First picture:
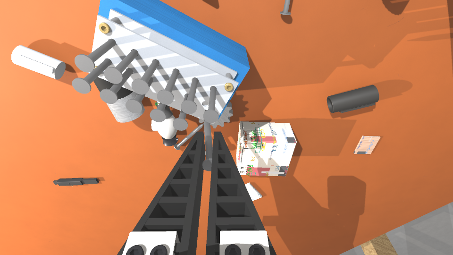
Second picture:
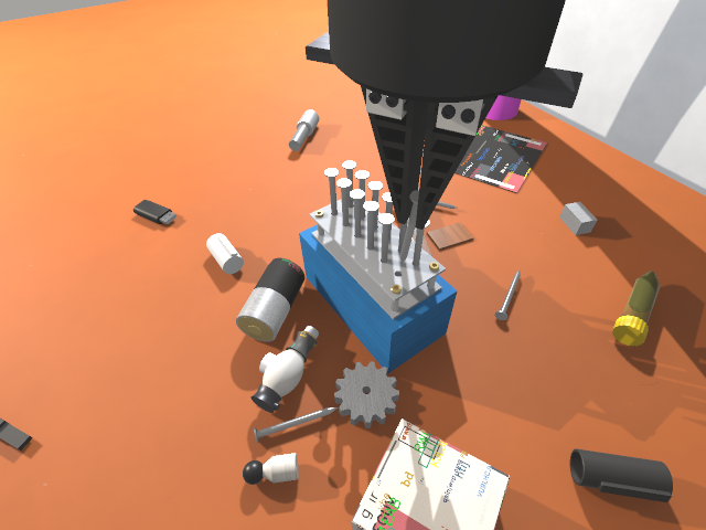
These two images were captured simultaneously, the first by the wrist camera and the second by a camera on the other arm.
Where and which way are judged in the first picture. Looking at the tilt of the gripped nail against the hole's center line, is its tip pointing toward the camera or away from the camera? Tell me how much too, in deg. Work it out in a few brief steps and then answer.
If it were straight, the gripped nail would be seen about 33° from end-on
It's seen about 34° from end-on
Its tail end leans 34 - 33 = 1° away from the camera, so its tip points toward the camera
=> toward, 1°

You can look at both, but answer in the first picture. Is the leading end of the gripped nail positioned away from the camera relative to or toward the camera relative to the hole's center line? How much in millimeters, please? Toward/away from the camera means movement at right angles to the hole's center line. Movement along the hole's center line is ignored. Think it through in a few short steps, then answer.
The first picture: tip at x=205, y=109, hole at x=205, y=103
The second picture: tip at x=401, y=263, hole at x=398, y=273
Let g be the gap along the axis, d the offset away from the first picture's camera, and s the offset to the right in the first picture
s ≈ 1.1 mm
In the first picture it looks 4.3 mm out along the axis: 0.53 g + 0.85 d = 4.3
In the second picture it looks 7.0 mm out along the axis: 0.66 g - 0.66 d - 0.35 s = 7.0
Solving: g = 10.0 mm, d = -1.2 mm
=> toward, 1.2 mm

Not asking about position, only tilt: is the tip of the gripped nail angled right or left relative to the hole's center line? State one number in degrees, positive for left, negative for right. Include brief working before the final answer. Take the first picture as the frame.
Tip at x=205, y=109
50 mm back along its center line: x=209, y=157
If it were straight, that would be at x=200, y=156
The difference has a component of 9.9 px right
At about 1.7 px/mm, that's 9.9 / 1.7 = 5.8 mm
Its tail end leans asin(5.8 / 50) = 7° that way, so its tip points left
=> 7
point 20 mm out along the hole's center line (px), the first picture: x=203, y=118
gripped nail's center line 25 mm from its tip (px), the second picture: x=408, y=236
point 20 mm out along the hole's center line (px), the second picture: x=400, y=252
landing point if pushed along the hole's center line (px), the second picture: x=400, y=273
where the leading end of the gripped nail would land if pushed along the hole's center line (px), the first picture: x=206, y=102
